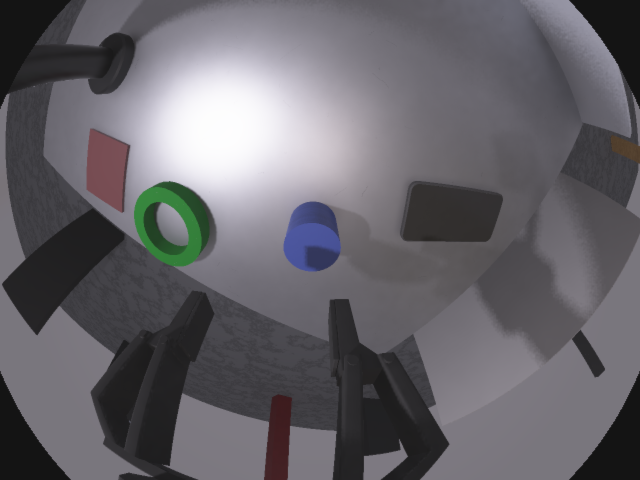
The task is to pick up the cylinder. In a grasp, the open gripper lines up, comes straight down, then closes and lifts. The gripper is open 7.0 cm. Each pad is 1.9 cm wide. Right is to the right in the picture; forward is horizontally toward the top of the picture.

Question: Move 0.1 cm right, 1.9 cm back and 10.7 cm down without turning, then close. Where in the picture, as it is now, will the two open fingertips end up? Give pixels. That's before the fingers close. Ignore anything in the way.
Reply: (256, 240) and (324, 241)

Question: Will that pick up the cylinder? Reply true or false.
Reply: false
